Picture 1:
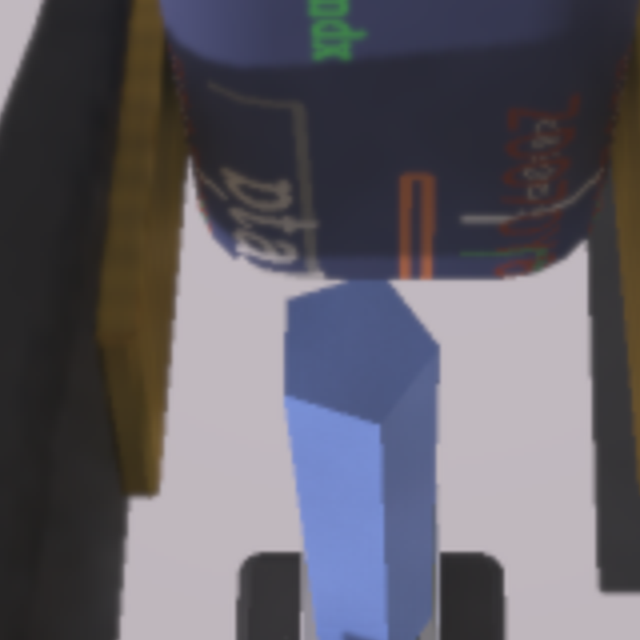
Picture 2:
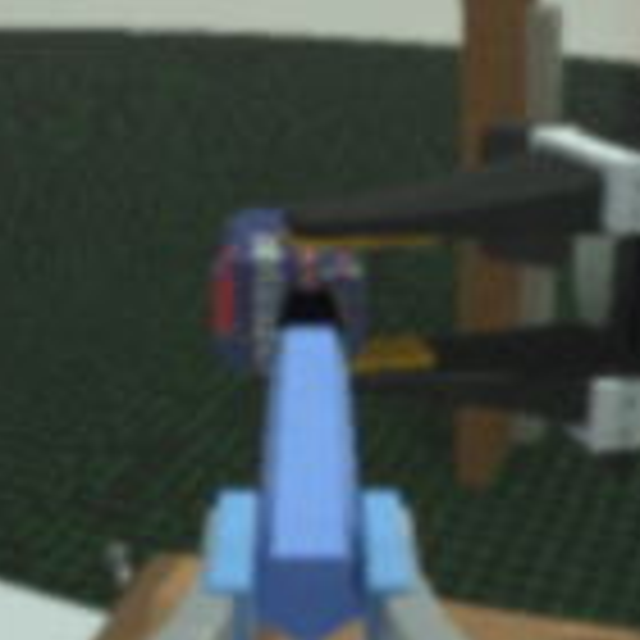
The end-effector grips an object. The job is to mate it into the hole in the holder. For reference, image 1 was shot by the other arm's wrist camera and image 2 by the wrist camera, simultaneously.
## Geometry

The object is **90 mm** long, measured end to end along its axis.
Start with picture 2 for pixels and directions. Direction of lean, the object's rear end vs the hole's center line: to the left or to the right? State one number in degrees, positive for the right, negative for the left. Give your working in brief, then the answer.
Tip at (309, 358)
50 mm back along its center line: (309, 465)
If it were straight, that would be at (309, 464)
The difference has a component of 0.1 px to the left
At about 6.54 px/mm, that's 0.1 / 6.54 = 0.0 mm
Its rear end leans asin(0.0 / 50) = 0° that way
Answer: 0

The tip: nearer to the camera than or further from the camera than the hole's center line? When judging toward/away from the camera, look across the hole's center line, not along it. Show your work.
Picture 2: tip at (309, 358), hole at (309, 319)
Picture 1: tip at (354, 346), hole at (414, 123)
Let g be the gap along the axis, d the offset away from picture 2's camera, and s the offset to the right in picture 2
s ≈ 0.0 mm
In picture 2 it looks 7.7 mm out along the axis: 0.29 g + 0.96 d = 7.7
In picture 1 it looks 19.3 mm out along the axis: 0.45 g - 0.01 d + 0.89 s = 19.3
Solving: g = 42.8 mm, d = -4.9 mm
Answer: nearer

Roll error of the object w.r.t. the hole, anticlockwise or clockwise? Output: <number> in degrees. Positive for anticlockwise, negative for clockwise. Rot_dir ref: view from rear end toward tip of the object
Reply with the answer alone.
0

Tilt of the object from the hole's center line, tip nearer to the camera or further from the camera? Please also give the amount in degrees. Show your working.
If it were straight, the object would be seen about 19° from end-on
It's seen about 19° from end-on
Its rear end leans 19 - 19 = 0°
Answer: 0°

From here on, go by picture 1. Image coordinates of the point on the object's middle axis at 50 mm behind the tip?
(364, 519)

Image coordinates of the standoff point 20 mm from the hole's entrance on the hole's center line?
(413, 240)

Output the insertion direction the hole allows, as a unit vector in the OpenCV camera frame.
[0.00, -0.52, -0.85]

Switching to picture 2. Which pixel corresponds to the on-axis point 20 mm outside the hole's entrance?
(309, 346)

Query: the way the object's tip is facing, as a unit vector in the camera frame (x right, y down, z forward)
[0.00, -0.37, 0.93]

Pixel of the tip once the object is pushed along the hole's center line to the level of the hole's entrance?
(309, 297)

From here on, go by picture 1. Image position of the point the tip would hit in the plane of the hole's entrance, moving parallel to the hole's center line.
(343, 123)

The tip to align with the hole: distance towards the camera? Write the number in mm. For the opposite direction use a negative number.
0.1
